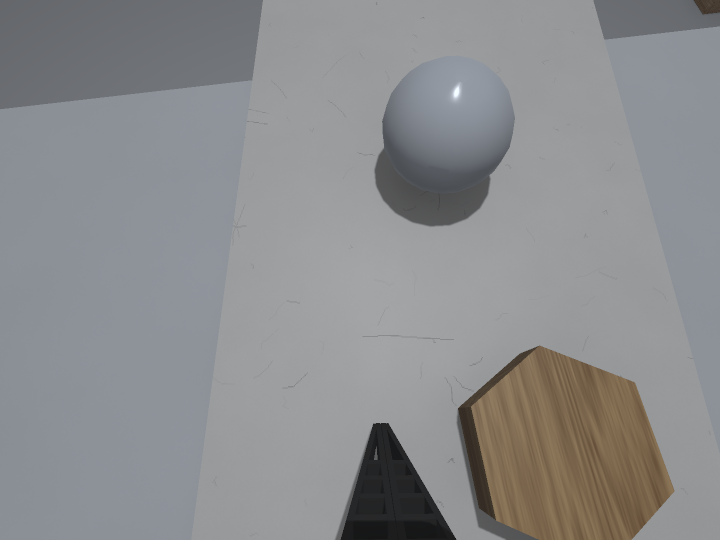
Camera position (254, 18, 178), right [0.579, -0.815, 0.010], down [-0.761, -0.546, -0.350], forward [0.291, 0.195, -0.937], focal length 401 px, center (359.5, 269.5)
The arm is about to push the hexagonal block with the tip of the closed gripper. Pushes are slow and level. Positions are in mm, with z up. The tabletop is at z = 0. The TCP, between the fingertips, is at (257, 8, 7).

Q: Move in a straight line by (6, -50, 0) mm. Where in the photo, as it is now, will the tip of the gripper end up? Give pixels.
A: (500, 498)

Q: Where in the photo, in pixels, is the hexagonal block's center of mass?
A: (556, 445)

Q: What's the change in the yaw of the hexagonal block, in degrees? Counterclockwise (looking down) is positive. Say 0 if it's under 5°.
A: 16
